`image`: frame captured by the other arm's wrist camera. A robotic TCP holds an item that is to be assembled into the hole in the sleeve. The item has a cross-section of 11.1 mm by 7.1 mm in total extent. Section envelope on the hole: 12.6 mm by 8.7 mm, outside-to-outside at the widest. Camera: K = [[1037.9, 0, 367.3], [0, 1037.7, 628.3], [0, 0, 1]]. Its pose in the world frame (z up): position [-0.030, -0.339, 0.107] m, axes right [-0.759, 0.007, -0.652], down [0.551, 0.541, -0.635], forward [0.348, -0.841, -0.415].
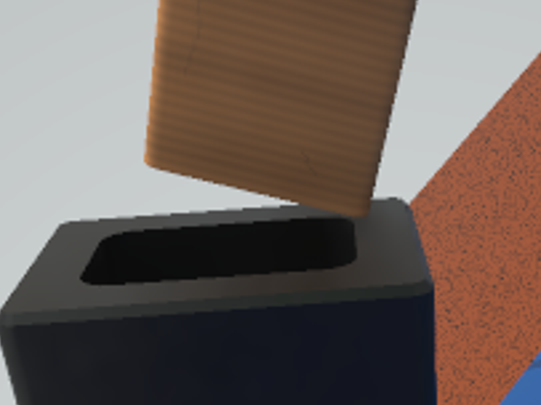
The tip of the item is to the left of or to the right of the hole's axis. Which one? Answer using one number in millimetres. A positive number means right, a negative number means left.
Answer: 2.4
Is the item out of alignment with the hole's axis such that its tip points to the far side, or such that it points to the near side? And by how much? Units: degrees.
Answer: 5° to the far side
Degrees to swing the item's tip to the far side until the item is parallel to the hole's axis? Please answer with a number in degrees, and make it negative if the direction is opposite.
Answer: -5
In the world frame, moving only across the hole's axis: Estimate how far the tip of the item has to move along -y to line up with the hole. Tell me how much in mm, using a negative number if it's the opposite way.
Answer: -5.7
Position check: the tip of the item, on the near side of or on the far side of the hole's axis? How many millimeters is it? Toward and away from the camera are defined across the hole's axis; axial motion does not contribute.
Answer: 5.5 mm to the far side
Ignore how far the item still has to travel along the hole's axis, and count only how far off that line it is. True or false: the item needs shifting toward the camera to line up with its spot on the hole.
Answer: True
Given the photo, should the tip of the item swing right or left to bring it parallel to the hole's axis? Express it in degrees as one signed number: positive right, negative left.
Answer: 16
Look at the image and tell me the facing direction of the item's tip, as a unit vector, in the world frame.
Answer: [0.80, -0.12, -0.59]
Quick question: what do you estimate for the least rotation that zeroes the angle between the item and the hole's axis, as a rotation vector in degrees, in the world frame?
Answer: [3, 17, 1]
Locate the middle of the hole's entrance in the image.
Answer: (223, 248)
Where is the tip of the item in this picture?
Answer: (262, 171)
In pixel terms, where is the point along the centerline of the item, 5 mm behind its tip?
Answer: (279, 64)
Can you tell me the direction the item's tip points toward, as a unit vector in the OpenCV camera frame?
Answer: [-0.23, 0.75, 0.62]
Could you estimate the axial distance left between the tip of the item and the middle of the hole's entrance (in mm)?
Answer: 2.1
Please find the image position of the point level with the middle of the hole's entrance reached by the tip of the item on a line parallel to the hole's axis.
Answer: (267, 213)
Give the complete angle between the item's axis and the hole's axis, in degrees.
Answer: 17
